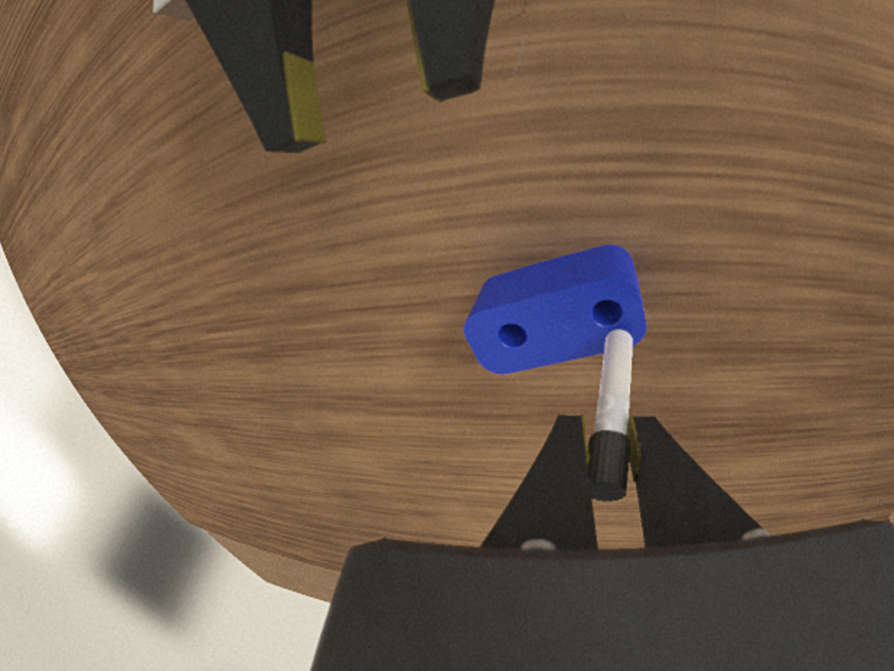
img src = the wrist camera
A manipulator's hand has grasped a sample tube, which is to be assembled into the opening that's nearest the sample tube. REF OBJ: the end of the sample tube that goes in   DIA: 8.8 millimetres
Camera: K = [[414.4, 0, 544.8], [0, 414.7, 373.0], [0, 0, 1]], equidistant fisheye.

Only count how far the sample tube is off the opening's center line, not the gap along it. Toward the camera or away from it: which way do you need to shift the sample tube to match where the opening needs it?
Toward

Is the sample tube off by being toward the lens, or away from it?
Away from the lens, 8.2 mm.

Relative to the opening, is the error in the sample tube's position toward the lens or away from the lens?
Away from the lens

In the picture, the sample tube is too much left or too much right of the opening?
Too much right

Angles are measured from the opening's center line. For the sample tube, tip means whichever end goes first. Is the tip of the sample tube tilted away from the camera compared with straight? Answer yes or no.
no

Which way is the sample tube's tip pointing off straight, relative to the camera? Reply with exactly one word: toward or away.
toward

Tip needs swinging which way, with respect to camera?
Away from the camera.

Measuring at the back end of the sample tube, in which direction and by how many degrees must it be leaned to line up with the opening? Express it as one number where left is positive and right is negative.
-6°
